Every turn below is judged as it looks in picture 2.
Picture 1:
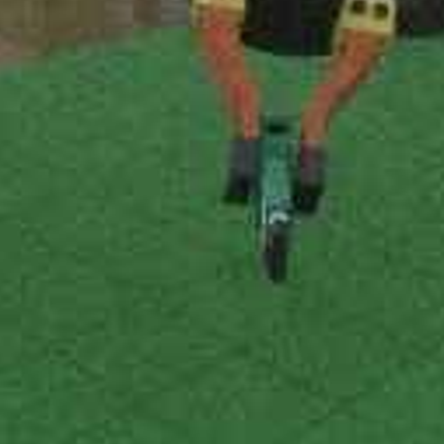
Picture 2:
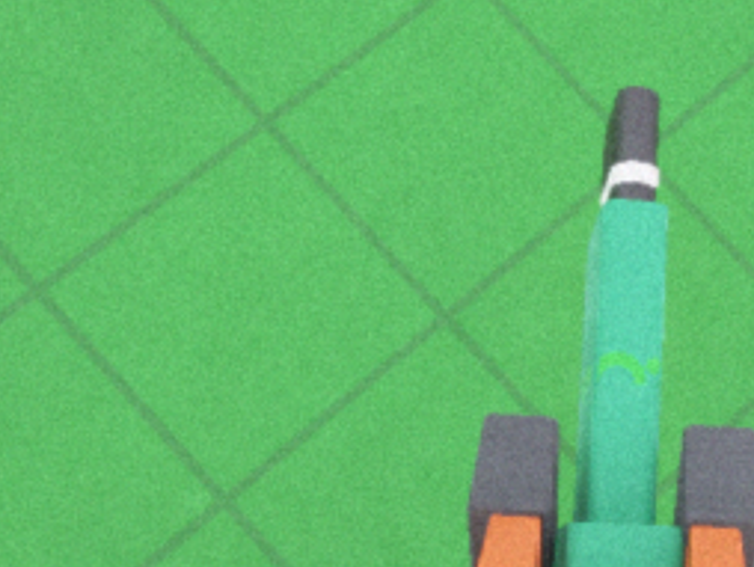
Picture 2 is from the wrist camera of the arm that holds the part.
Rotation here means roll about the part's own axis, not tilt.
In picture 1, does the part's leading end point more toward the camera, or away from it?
Toward
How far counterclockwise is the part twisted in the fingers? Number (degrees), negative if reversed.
-7
